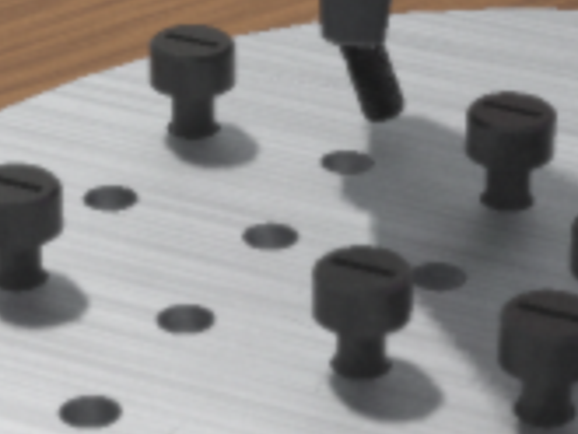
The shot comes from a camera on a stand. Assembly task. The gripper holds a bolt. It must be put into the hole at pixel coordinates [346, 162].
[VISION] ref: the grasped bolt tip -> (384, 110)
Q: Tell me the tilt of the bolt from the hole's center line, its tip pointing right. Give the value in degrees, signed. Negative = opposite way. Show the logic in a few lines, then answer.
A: Tip at (384, 110)
10 mm back along its center line: (351, 15)
If it were straight, that would be at (387, 5)
The difference has a component of 36.0 px left
At about 11.61 px/mm, that's 36.0 / 11.61 = 3.1 mm
Its upper end leans asin(3.1 / 10) = 18° that way, so its tip points right
So: +18
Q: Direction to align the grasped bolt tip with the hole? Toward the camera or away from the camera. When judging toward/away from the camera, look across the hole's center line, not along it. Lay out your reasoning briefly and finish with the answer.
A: Tip at (384, 110), hole at (346, 162)
Gap along the axis ≈ 2.1 mm
Pushed straight in, it lands at (384, 132)
Its miss has a component of 30.8 px away from the camera
Scale that way ≈ 5.14 px/mm
Offset = 30.8 / 5.14 = 6.0 mm
So: Toward
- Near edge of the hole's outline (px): (346, 175)
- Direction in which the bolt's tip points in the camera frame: [0.28, 0.74, 0.61]
